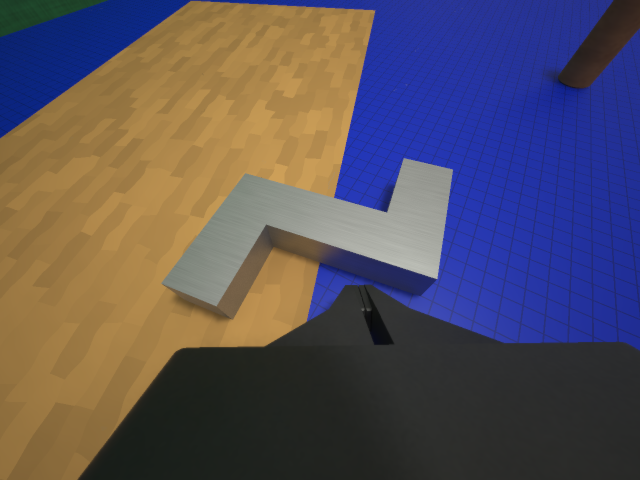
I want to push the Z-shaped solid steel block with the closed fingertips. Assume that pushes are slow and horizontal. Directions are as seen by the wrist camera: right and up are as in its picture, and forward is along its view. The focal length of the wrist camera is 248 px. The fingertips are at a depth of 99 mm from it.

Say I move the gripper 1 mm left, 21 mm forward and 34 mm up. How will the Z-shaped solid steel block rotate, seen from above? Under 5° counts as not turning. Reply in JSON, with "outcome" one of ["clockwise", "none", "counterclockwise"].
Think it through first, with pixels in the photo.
The push goes from (357, 294) to (349, 215).
In the photo, it goes mostly up.
The center of mass is at (327, 230). Projected to the push's height, it's at (327, 225).
The push's line passes right of the center of mass.
Pushing up, right of the center of mass, turns it counterclockwise.
Answer: {"outcome": "counterclockwise"}
